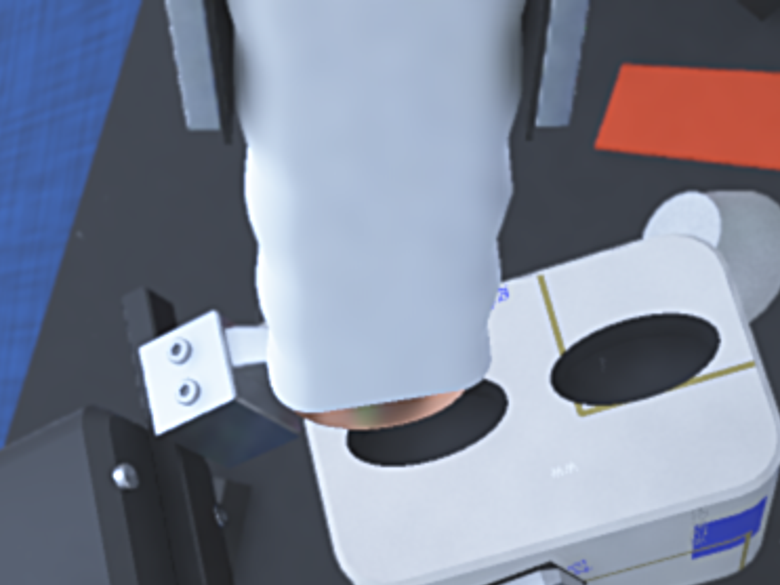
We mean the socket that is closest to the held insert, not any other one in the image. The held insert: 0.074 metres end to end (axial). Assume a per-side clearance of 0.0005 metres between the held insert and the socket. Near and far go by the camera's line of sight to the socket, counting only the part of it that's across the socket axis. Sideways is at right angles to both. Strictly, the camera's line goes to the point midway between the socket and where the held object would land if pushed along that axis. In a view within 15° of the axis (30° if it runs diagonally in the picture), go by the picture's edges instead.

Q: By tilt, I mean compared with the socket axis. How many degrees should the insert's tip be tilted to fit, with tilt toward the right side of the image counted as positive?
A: 14°
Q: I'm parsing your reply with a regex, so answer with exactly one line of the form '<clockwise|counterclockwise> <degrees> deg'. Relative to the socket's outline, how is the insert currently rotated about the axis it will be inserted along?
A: clockwise 2 deg
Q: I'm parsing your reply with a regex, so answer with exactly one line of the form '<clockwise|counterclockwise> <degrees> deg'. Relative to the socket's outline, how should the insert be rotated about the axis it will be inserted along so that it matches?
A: counterclockwise 2 deg
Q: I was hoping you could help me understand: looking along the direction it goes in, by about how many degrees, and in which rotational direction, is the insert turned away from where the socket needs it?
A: 2° clockwise
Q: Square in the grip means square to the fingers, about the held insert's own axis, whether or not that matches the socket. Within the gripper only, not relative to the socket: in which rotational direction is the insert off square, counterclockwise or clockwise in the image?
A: Counterclockwise
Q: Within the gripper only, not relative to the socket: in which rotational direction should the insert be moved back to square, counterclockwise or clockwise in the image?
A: Clockwise
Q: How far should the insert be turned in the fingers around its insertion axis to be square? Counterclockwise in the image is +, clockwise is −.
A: -10°
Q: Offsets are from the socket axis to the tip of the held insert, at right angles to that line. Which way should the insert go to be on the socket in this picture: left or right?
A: right
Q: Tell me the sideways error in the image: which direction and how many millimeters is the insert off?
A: Left, 4.2 mm
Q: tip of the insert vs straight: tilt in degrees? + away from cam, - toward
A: -6°
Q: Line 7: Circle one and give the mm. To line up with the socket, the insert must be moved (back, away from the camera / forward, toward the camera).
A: Back, away from the camera, 5.1 mm
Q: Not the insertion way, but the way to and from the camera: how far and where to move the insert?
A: 5.1 mm farther from the camera
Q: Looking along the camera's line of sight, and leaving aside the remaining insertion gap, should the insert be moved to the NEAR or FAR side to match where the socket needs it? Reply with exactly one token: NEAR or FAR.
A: FAR
